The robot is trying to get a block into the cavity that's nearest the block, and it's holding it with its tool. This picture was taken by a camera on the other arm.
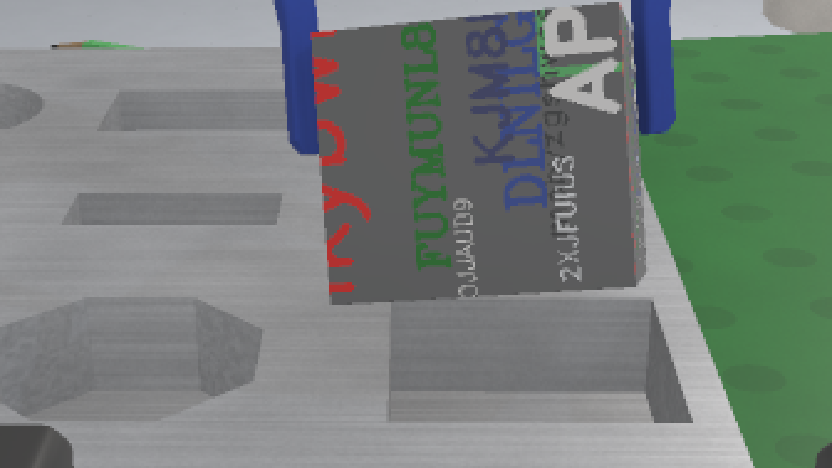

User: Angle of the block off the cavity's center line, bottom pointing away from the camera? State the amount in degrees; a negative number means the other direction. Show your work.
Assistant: If it were straight, the block would be seen about 66° from end-on
It's seen about 87° from end-on
Its back end leans 87 - 66 = 21° away from the camera, so its bottom points toward the camera
Final answer: -21
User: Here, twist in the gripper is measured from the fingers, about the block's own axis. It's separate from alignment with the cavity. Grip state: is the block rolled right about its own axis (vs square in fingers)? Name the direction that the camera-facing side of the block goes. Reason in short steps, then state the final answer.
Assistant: Across its bottom, its midline runs from (362, 295) to (642, 278)
Square in the fingers, that would run from (366, 299) to (625, 276)
So it's rolled about 30° left
Final answer: no
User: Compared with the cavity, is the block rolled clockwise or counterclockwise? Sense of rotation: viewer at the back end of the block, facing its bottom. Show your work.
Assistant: Across its bottom, its midline runs from (362, 295) to (642, 278)
Matched to the cavity, that would run from (359, 296) to (641, 277)
So it's rolled about 10° clockwise
Final answer: clockwise
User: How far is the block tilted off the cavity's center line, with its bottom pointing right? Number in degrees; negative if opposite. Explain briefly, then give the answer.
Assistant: Bottom at (499, 287)
30 mm back along its center line: (486, 89)
If it were straight, that would be at (504, 97)
The difference has a component of 19.6 px left
At about 6.79 px/mm, that's 19.6 / 6.79 = 2.9 mm
Its back end leans asin(2.9 / 30) = 6° that way, so its bottom points right
Final answer: 6
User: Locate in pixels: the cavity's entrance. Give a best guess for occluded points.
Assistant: (529, 355)
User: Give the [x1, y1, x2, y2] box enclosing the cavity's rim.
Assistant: [387, 298, 693, 423]
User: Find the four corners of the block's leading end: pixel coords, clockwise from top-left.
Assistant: (330, 305), (388, 287), (647, 271), (636, 287)
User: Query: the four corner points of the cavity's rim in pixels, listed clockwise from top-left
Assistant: (391, 298), (651, 298), (693, 423), (387, 422)
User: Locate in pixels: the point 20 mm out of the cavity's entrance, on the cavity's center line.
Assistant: (534, 235)
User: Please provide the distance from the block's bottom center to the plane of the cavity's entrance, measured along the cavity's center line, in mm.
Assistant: 11.6
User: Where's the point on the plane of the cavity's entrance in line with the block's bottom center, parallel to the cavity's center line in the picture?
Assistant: (497, 355)
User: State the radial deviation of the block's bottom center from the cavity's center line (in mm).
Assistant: 5.0
